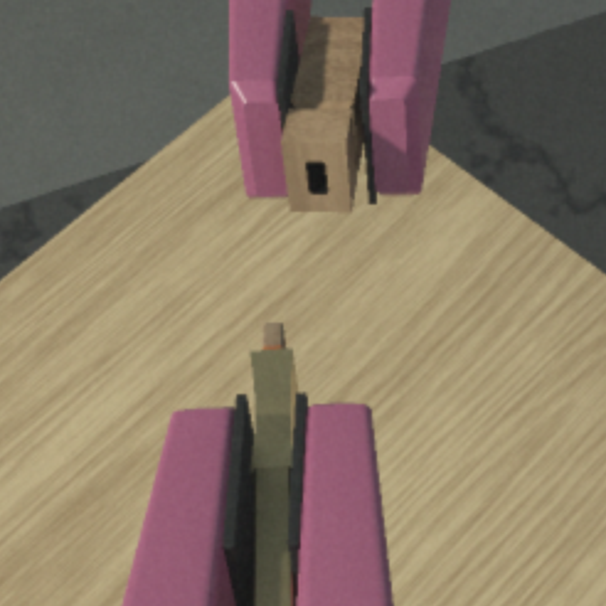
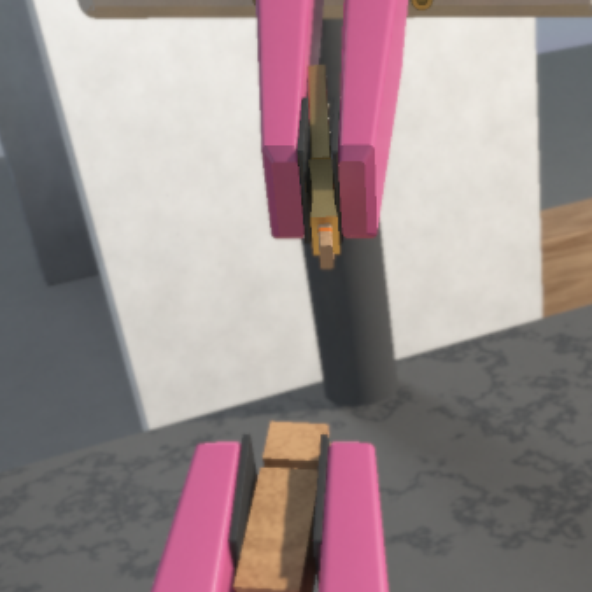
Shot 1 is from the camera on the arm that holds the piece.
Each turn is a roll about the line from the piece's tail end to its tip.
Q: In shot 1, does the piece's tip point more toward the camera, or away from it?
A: Away
